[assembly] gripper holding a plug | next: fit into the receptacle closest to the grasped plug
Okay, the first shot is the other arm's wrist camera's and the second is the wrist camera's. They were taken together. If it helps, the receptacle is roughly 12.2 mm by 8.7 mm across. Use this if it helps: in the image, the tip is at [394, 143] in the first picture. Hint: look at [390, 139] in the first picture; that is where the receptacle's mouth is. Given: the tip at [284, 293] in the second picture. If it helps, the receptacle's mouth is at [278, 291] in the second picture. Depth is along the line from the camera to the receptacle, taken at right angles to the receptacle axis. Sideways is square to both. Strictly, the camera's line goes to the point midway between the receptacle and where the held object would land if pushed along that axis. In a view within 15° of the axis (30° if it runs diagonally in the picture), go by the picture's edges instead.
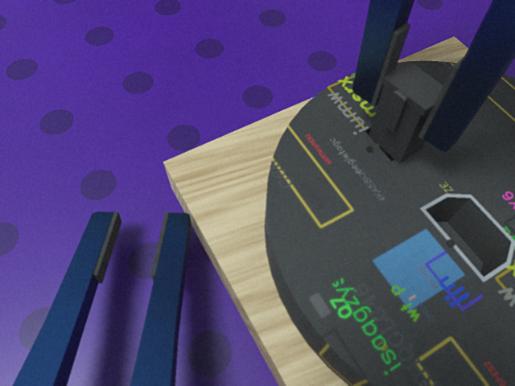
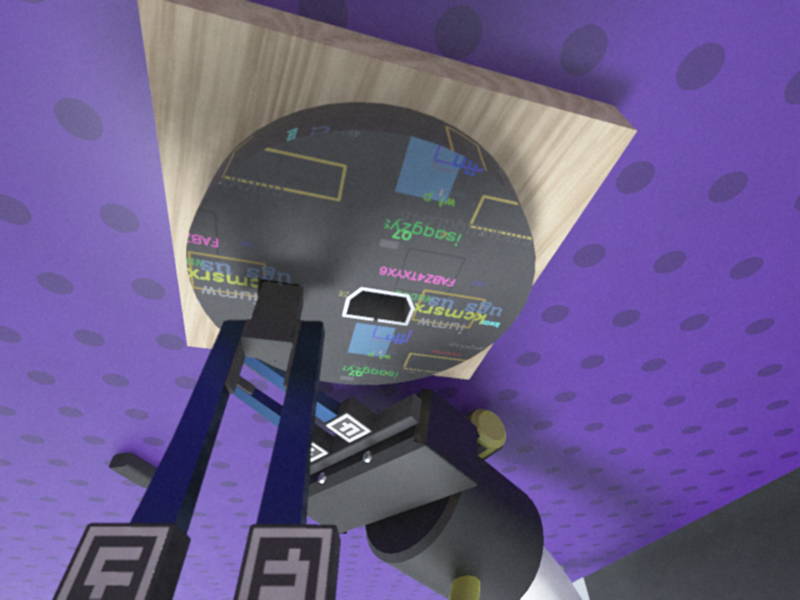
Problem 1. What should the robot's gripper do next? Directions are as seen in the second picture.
Tilt the plug's tail end 3° right, pivoting on its tip. Twist it 6° clockwise, as seen from its tail end. Shift the plug 1.8 mm left. Then guide it straight in.
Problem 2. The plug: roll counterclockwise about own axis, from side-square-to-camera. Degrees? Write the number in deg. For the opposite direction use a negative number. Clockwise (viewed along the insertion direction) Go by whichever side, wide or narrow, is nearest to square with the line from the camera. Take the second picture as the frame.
12
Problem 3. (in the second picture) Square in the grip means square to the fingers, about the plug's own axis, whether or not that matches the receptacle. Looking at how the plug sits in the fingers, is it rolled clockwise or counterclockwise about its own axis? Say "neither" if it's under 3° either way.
clockwise
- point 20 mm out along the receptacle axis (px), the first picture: [414, 88]
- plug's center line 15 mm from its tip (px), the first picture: [409, 104]
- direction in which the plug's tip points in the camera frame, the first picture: [0.02, 0.53, 0.84]
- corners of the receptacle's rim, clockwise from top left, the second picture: [258, 277], [299, 284], [297, 303], [257, 297]
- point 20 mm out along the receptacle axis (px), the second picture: [266, 342]
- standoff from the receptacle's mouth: 0.6 mm
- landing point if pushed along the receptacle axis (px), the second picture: [284, 292]
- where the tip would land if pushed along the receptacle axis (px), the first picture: [394, 144]
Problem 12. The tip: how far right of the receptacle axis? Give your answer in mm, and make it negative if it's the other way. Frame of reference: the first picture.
1.6
